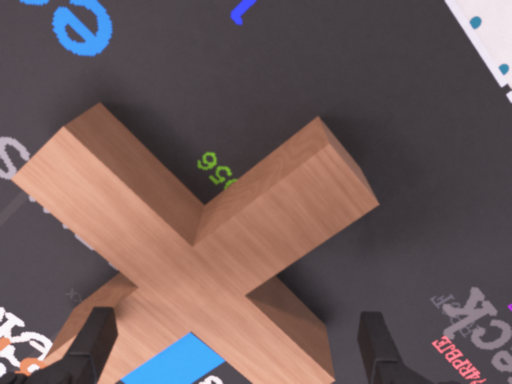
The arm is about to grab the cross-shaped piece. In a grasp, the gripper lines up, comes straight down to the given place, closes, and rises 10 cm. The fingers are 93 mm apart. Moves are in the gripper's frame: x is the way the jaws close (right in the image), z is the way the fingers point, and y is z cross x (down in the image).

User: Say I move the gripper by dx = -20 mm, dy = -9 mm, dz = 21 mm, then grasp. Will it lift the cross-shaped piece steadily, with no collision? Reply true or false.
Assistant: true

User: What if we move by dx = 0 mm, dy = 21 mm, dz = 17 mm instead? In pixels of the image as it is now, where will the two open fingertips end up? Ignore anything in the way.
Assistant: [135, 331] and [345, 335]
